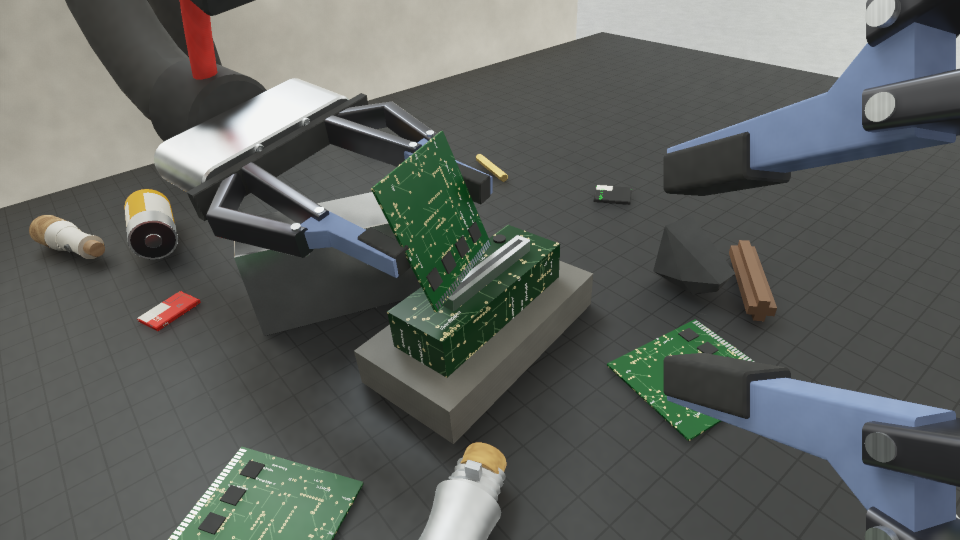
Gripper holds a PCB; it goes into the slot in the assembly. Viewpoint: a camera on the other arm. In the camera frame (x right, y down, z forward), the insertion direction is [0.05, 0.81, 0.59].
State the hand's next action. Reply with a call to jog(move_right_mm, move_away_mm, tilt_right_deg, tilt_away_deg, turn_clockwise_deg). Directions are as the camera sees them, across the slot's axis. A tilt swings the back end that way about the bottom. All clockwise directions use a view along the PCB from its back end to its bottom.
jog(12.4, 11.1, 18, -7, 11)

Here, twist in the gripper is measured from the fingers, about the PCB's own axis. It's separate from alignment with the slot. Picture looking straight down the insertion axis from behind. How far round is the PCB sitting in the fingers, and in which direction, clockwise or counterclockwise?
9° counterclockwise

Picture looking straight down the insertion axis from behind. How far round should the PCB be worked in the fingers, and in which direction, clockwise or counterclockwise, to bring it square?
9° clockwise
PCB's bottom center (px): [465, 276]
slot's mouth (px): [487, 265]
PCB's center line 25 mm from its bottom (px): [446, 236]
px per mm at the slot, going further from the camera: 1.1
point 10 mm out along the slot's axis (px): [486, 250]
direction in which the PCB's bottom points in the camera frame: [0.36, 0.81, 0.46]
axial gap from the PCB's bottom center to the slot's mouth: 2 mm
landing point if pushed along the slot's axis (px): [465, 279]
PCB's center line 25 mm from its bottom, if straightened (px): [461, 236]
